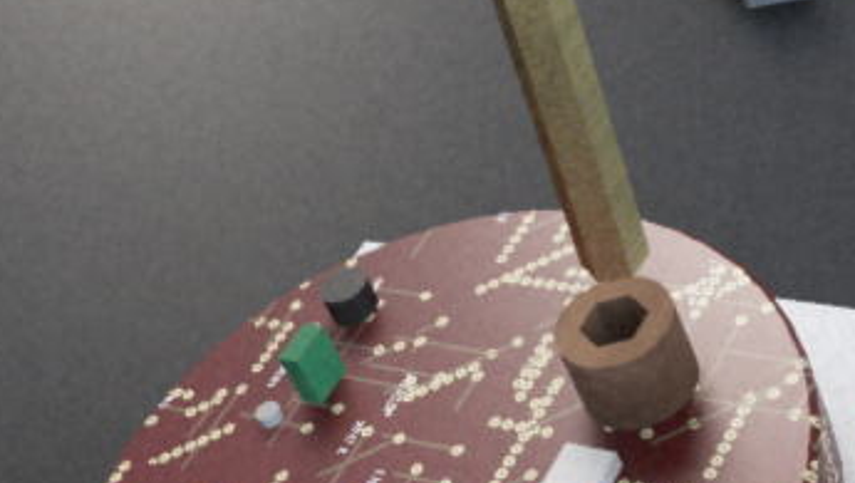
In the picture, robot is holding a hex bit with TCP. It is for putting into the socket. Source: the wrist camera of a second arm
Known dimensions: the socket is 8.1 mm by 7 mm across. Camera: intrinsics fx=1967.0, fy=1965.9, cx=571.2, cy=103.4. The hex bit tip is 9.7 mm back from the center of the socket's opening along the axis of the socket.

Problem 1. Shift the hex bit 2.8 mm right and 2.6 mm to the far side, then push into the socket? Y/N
No. That move goes the wrong way. Tilt the hex bit's rear end 3.9° left, pivoting on its tip. Twist it 3.1° counterclockwise, as seen from its rear end. Move the hex bit 2.8 mm left and 2.6 mm to the far side. Then guide it straight in.
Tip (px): (616, 261)
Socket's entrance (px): (613, 320)
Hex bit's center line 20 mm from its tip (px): (570, 116)
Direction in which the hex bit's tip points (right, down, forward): [0.24, 0.77, 0.58]
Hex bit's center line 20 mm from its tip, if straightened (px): (556, 120)
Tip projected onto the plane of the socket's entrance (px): (643, 325)
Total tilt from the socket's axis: 4.0°
